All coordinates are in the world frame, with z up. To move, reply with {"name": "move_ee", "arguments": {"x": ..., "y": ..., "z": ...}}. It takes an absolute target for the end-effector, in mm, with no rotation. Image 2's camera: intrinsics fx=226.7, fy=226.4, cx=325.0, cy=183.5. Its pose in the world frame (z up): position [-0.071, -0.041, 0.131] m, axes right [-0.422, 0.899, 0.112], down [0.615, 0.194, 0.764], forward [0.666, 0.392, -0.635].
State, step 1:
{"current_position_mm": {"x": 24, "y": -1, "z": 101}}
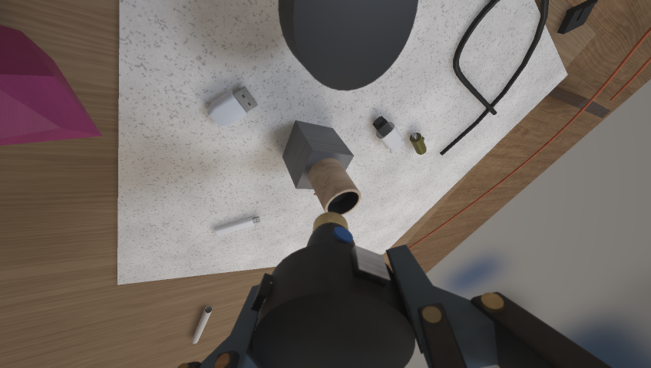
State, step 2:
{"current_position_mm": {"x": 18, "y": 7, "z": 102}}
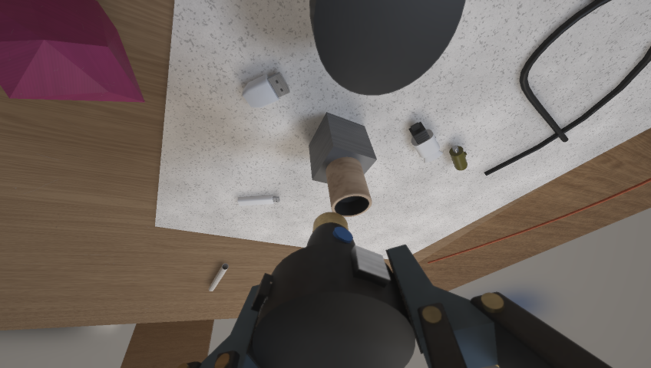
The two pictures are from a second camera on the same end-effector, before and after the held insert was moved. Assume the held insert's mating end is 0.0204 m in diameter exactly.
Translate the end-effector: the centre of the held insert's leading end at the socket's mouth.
{"name": "move_ee", "arguments": {"x": 17, "y": 25, "z": 86}}
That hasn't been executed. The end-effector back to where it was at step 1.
{"name": "move_ee", "arguments": {"x": 24, "y": -1, "z": 101}}
